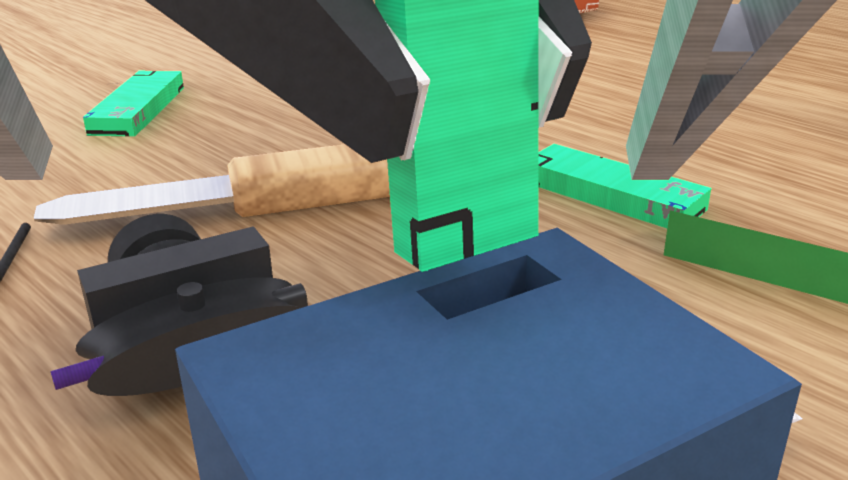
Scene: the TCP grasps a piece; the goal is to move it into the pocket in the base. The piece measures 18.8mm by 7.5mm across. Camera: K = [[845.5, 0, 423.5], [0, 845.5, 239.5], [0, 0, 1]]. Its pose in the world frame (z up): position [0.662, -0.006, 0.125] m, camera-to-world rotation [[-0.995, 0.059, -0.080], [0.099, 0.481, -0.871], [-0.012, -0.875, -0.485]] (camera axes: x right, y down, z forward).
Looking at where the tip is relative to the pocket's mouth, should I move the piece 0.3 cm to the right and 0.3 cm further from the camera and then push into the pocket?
No. Swing the piece's top 2.8 degrees to the right and 4.7 degrees nearer to the camera, pivoting on its tip. Then make that move, and guide it straight in.

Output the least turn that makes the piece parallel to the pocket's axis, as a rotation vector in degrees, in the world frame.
[-5, -2, 0]

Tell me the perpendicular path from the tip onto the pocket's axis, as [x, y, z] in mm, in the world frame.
[-3.7, -2.5, 0.0]

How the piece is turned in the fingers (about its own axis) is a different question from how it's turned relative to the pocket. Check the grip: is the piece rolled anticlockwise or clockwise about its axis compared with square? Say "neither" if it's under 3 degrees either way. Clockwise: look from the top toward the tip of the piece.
neither

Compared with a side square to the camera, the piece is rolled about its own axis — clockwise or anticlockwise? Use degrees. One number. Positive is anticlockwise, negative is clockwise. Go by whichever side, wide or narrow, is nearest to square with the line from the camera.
32.2

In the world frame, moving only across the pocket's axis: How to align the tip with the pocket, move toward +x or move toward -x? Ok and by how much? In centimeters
0.4 cm -x
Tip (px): (467, 244)
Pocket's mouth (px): (489, 285)
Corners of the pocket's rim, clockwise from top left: (415, 291), (527, 254), (561, 279), (447, 319)
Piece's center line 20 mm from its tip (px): (461, 102)
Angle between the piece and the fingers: 61.9 degrees
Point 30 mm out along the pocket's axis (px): (495, 86)
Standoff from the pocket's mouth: 0.8 cm
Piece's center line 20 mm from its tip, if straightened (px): (469, 105)
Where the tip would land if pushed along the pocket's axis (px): (466, 296)
